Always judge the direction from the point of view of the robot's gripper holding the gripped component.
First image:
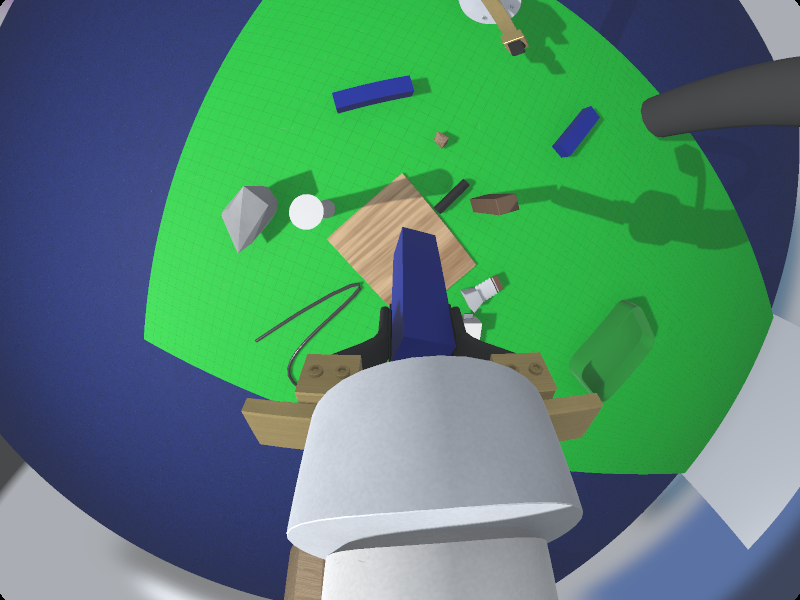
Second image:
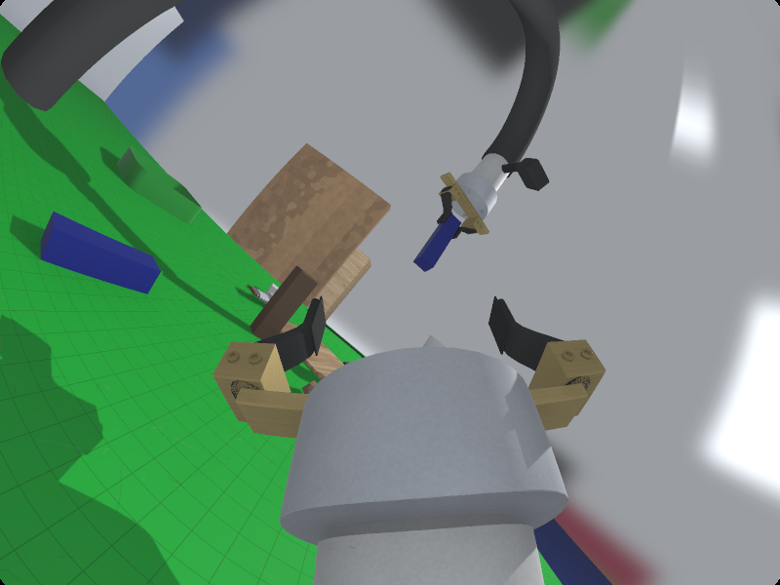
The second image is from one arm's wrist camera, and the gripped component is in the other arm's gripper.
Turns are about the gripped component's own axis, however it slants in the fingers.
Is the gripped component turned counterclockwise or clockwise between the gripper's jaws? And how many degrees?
Clockwise, 15°

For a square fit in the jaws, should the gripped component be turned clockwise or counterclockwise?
Counterclockwise

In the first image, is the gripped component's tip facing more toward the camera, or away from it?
Away
